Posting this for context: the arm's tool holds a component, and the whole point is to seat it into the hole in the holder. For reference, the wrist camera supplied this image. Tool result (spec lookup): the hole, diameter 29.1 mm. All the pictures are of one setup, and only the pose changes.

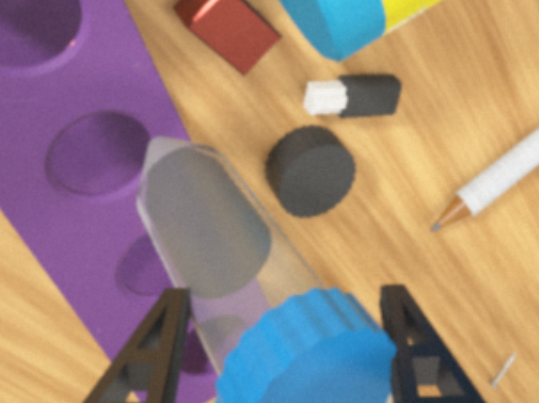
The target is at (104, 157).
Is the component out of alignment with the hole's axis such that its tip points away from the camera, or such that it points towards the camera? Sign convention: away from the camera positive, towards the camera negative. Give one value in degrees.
2

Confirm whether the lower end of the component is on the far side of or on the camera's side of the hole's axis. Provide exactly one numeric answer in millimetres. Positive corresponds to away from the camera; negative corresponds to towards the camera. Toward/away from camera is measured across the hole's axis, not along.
-5.9

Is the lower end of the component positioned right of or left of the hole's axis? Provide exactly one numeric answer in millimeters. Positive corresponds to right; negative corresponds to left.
15.5

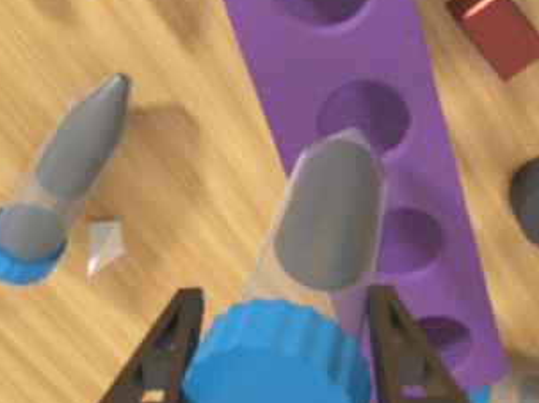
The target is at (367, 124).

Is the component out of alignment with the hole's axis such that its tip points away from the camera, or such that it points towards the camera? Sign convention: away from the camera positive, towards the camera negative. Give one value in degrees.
4

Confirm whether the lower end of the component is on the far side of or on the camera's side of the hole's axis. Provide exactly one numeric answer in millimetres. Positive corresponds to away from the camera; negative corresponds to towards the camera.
-6.1

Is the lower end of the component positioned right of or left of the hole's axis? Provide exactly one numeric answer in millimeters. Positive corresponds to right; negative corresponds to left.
-4.7

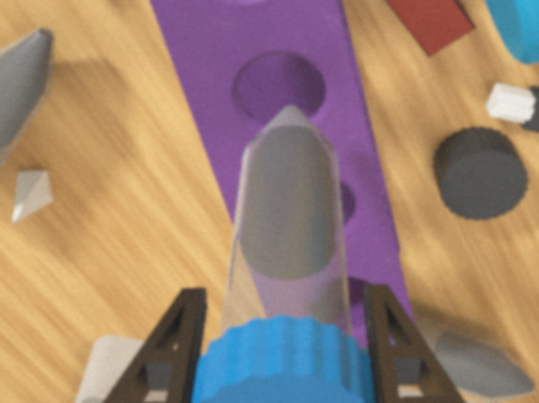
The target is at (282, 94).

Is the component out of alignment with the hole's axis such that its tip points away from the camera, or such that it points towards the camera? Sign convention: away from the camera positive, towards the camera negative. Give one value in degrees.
0

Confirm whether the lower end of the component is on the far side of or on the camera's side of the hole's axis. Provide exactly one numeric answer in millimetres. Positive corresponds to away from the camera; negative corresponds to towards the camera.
-4.5

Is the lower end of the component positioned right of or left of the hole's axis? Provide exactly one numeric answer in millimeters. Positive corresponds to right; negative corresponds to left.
3.1

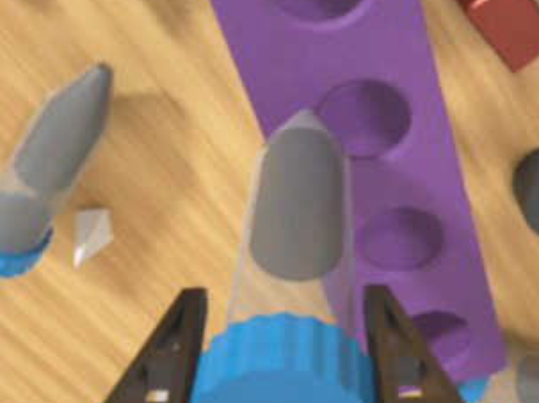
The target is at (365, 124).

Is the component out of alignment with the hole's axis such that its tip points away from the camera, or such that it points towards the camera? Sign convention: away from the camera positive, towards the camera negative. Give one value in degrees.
1

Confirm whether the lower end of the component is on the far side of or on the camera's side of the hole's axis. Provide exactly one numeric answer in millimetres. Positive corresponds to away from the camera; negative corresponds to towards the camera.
-4.9

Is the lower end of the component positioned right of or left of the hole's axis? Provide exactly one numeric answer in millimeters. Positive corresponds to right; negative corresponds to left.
-17.6
